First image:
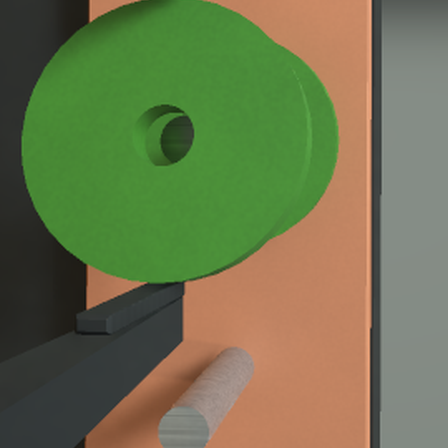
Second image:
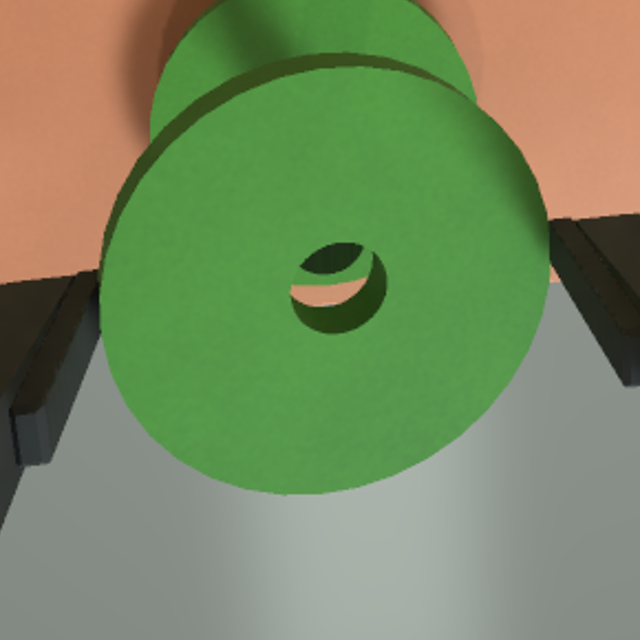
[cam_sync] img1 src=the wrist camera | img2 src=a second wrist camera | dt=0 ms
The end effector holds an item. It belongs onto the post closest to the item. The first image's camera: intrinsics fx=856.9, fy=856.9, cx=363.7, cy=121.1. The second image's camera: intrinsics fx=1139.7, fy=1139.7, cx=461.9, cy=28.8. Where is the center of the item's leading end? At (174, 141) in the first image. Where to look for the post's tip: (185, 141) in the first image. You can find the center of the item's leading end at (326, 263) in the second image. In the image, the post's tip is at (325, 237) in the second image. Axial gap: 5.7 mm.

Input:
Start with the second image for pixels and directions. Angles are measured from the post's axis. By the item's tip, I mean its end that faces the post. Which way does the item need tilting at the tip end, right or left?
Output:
Right
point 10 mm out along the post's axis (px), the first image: (166, 141)
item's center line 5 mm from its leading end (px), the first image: (164, 135)
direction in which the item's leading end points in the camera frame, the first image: [0.06, 0.19, 0.98]
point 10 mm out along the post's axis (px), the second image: (328, 284)
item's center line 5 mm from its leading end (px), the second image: (338, 286)
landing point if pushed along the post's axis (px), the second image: (324, 237)
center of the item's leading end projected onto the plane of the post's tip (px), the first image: (185, 141)
